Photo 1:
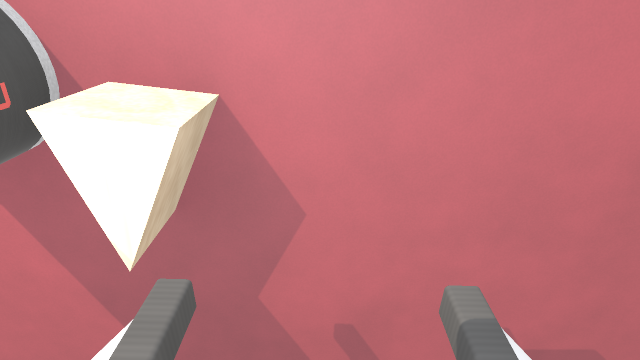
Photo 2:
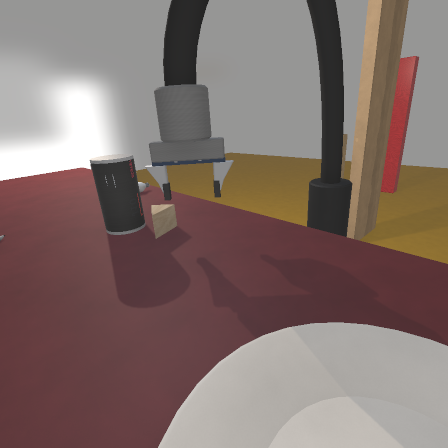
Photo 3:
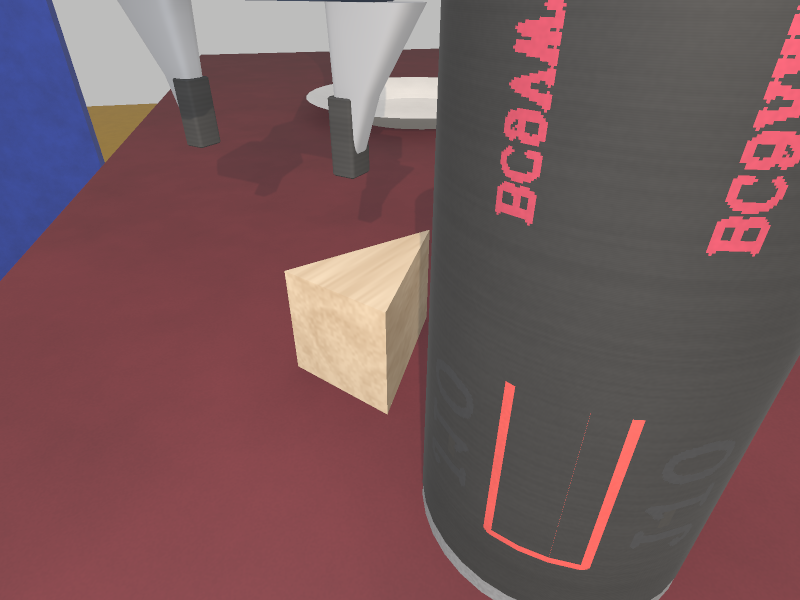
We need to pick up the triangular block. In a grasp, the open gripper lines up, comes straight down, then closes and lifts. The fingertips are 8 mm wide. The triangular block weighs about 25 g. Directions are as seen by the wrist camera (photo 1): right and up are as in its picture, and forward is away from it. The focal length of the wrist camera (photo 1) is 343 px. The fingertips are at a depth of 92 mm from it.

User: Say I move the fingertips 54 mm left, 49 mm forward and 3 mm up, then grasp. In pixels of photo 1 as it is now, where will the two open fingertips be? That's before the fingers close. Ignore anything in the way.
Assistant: [106, 245] and [266, 249]

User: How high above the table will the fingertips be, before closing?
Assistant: 14 mm

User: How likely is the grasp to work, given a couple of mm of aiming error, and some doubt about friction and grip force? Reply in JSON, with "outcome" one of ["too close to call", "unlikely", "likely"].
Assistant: {"outcome": "unlikely"}

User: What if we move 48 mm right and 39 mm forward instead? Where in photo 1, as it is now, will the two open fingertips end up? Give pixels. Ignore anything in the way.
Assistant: [358, 259] and [531, 263]

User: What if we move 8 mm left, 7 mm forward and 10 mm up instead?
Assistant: [173, 249] and [403, 255]

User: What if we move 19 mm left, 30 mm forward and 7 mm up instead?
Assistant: [171, 246] and [357, 250]

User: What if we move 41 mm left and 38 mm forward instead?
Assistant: [123, 260] and [297, 264]

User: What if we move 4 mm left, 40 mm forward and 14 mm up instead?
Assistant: [222, 222] and [394, 226]
